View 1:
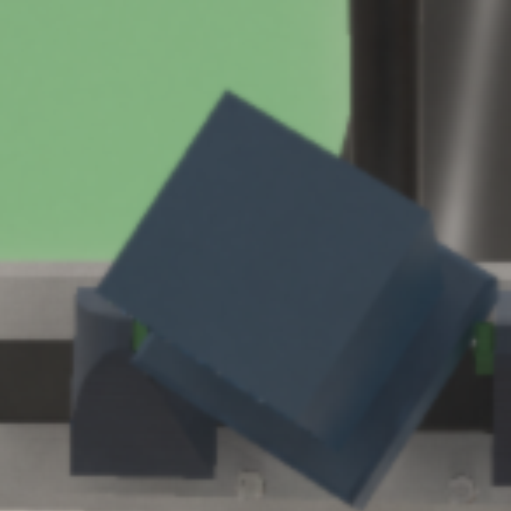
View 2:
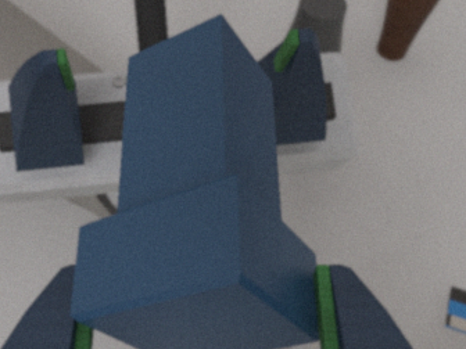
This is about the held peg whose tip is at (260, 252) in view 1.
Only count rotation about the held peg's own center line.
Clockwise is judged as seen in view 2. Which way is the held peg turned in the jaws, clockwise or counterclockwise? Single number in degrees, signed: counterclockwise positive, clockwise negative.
31
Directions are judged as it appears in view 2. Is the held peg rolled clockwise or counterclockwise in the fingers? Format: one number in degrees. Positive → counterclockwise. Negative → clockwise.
31
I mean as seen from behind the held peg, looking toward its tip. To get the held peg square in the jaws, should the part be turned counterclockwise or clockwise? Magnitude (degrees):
31° clockwise
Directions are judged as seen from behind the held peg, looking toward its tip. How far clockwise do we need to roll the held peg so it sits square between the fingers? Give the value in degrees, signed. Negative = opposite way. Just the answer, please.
31
